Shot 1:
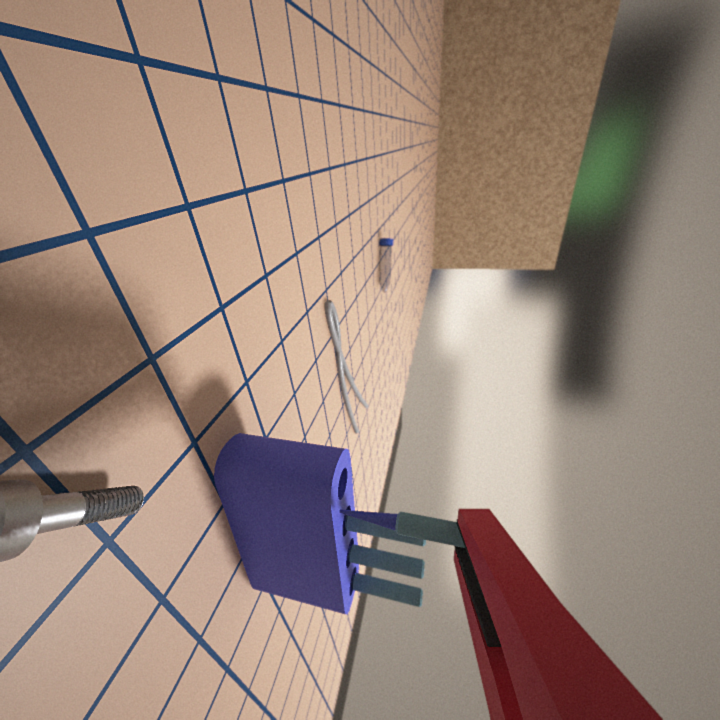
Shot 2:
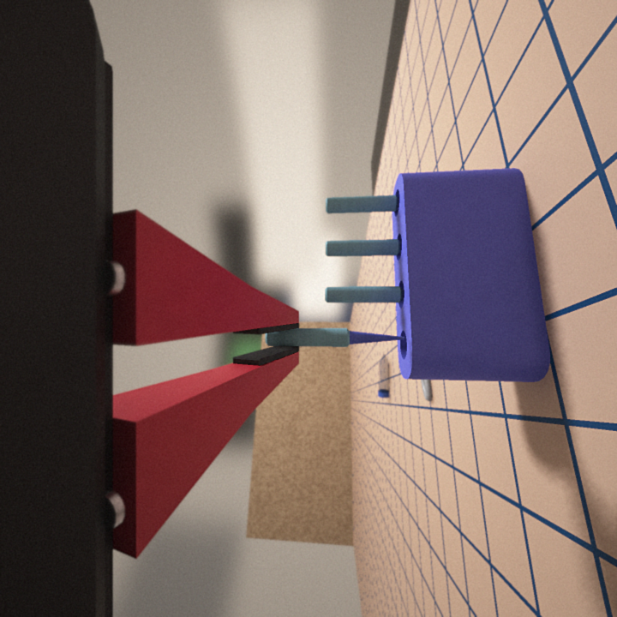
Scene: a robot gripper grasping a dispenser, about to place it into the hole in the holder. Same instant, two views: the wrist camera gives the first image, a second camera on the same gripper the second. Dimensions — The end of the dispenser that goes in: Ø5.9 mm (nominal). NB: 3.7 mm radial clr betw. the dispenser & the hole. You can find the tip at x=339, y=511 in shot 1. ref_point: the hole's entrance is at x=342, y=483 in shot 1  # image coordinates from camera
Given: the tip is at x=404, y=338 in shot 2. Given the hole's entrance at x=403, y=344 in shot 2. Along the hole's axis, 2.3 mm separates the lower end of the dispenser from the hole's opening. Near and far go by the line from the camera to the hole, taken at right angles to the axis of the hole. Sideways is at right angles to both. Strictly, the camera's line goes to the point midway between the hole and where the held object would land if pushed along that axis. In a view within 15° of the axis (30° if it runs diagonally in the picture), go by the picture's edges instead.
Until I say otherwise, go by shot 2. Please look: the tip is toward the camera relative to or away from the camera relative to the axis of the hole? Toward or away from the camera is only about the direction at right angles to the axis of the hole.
Toward
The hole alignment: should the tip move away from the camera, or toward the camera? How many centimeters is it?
Away, 1.17 cm
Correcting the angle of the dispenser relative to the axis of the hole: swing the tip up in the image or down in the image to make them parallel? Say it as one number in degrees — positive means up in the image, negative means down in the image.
0
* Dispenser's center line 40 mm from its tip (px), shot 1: x=442, y=531
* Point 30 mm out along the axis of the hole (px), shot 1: x=413, y=495
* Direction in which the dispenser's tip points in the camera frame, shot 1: [-0.97, -0.07, 0.25]
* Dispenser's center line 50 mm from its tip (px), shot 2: x=287, y=337
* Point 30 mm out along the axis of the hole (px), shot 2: x=337, y=344
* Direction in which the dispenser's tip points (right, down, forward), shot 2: [1.00, 0.00, -0.10]
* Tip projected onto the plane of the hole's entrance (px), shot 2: x=409, y=338
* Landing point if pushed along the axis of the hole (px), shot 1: x=334, y=510
